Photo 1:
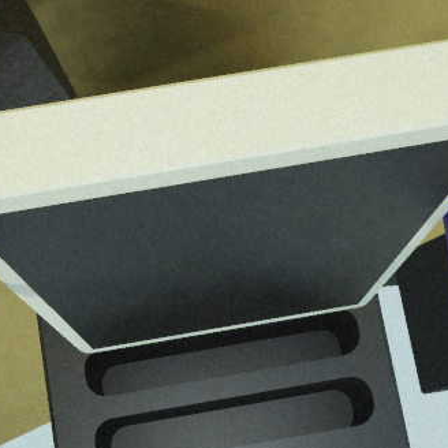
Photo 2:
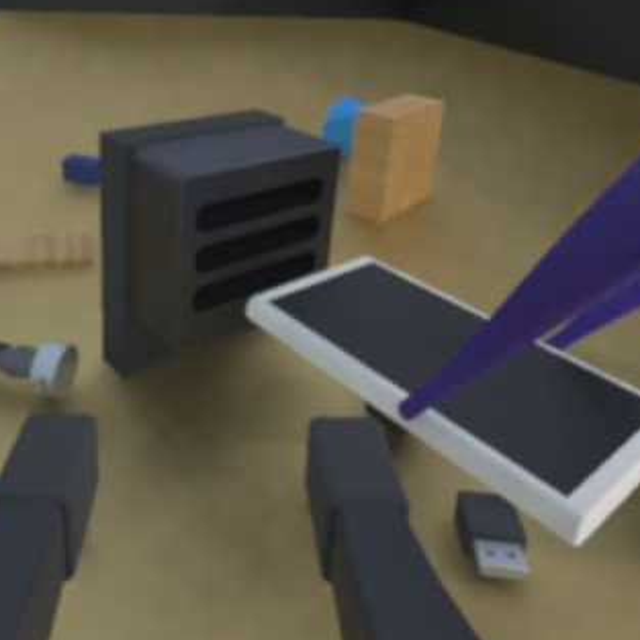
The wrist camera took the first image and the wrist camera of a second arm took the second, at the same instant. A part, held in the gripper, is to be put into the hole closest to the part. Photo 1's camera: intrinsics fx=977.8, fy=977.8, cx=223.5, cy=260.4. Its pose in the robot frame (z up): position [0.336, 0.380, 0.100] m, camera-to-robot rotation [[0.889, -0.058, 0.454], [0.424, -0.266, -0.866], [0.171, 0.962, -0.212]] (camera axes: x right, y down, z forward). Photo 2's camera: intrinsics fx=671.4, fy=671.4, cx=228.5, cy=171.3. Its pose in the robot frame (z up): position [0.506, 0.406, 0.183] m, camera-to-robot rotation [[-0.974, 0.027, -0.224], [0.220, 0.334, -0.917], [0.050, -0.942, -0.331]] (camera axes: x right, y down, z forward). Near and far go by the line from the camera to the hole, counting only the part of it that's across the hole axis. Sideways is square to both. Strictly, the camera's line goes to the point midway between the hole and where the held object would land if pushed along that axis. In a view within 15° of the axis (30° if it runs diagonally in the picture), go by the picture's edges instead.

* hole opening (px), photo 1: [222, 351]
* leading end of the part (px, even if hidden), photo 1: [222, 310]
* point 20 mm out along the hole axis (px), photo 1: [223, 339]
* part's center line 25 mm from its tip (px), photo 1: [223, 286]
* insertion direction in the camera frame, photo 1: [-0.01, 0.22, 0.98]
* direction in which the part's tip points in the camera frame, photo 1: [-0.01, 0.21, 0.98]
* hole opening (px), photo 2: [261, 242]
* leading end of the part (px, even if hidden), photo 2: [311, 284]
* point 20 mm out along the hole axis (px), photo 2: [296, 262]
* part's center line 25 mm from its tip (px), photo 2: [365, 316]
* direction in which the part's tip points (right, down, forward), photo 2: [-0.61, -0.29, 0.73]
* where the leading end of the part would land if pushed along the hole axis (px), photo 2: [259, 253]
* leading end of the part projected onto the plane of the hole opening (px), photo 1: [222, 331]
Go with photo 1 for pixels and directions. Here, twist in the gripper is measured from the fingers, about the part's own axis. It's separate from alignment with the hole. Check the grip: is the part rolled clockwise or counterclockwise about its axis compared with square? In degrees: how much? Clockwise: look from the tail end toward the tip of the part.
10° counterclockwise
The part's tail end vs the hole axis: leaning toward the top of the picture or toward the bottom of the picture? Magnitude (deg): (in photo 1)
0°
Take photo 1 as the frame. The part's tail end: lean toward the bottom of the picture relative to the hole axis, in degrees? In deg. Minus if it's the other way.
0
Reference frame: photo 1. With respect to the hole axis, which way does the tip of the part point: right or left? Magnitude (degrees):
0°
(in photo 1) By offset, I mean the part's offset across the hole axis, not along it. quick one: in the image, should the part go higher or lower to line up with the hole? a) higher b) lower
b
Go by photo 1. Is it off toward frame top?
Yes
